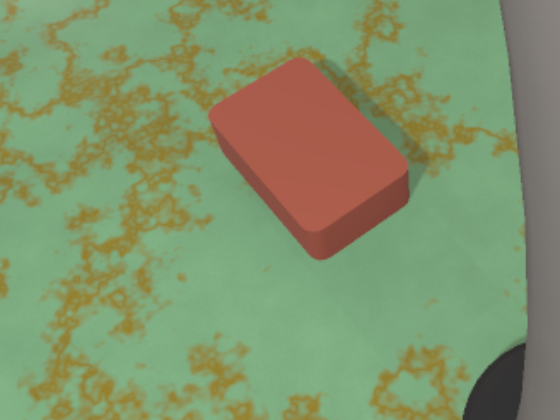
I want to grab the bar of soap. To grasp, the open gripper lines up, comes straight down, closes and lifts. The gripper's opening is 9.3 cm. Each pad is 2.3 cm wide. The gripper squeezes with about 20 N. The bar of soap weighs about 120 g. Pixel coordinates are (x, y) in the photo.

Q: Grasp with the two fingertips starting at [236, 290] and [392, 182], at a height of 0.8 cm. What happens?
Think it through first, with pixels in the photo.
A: Way in: a finger hits the bar of soap at [378, 145].
Answer: A finger hits the bar of soap on the way in.
